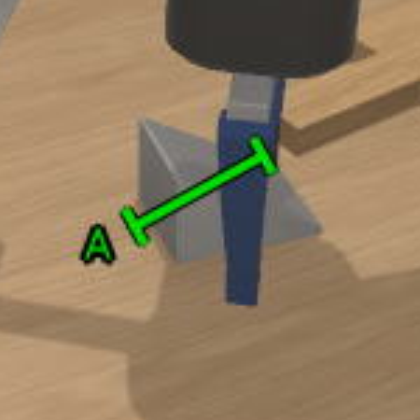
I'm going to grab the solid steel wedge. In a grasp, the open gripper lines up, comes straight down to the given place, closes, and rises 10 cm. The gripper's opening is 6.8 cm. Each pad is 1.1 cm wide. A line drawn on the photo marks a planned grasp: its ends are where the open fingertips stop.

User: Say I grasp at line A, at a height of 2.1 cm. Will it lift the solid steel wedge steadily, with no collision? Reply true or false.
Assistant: false
